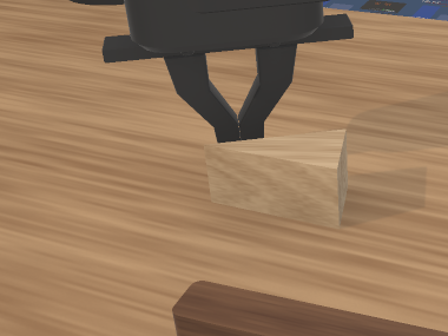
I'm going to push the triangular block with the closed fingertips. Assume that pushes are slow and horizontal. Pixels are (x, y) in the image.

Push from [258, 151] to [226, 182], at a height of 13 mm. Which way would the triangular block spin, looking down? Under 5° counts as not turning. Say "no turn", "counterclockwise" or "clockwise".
counterclockwise
